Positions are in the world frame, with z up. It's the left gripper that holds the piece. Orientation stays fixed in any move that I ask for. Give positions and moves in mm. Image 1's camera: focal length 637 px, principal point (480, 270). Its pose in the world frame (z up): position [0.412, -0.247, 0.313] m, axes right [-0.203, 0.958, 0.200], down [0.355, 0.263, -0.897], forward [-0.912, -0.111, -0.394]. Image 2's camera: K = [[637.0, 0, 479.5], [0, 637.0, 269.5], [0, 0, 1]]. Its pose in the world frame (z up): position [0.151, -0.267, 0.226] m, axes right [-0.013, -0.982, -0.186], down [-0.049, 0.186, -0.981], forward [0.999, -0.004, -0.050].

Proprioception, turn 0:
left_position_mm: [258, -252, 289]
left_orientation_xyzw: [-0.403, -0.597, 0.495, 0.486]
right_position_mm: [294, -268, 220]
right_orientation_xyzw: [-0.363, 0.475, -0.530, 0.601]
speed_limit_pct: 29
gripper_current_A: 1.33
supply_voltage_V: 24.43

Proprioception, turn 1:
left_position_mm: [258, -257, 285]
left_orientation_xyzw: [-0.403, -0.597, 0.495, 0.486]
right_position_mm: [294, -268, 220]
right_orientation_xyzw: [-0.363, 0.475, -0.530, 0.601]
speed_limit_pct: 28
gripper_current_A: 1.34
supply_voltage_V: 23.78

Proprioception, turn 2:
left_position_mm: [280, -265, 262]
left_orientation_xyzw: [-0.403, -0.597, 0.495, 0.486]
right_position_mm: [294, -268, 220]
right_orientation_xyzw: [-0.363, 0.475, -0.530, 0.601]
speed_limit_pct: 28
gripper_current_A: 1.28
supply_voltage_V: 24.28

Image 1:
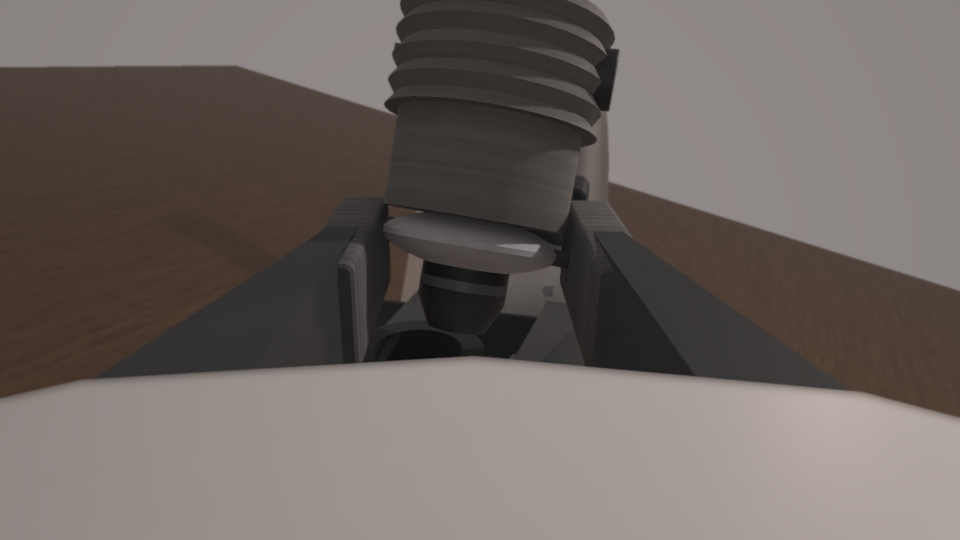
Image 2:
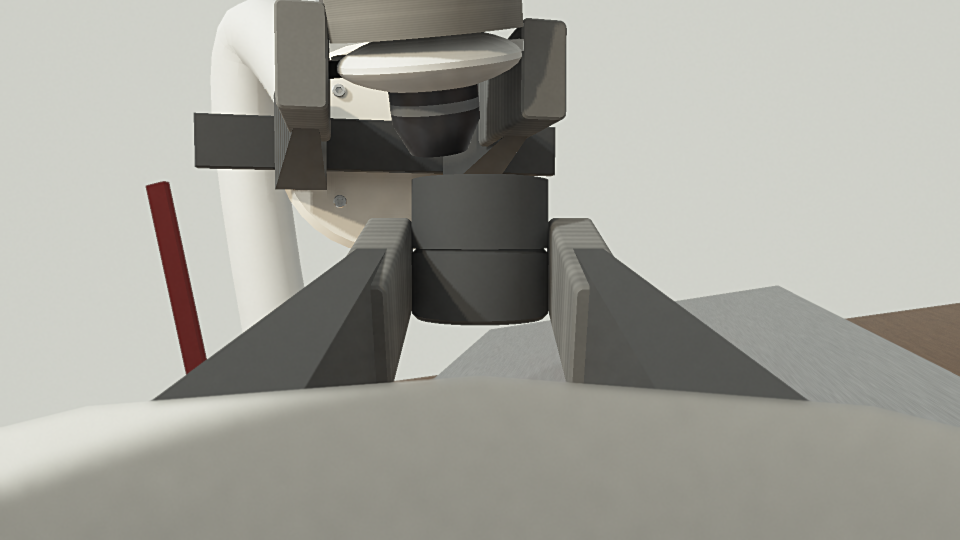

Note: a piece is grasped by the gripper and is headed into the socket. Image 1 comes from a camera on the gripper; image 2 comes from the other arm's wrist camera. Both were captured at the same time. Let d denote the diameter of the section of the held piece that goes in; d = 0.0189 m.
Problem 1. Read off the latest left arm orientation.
[-0.403, -0.597, 0.495, 0.486]
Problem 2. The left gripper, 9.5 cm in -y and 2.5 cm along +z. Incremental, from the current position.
[0, -95, 25]
